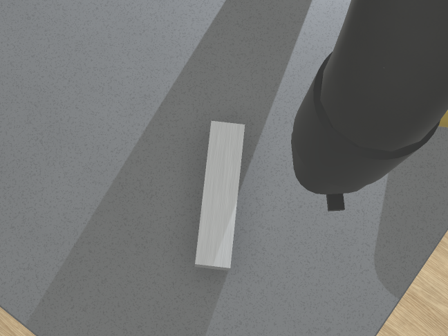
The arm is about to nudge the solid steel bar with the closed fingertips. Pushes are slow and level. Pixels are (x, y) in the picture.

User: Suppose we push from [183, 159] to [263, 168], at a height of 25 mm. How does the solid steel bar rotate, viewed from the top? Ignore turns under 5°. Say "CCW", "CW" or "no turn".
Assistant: CW
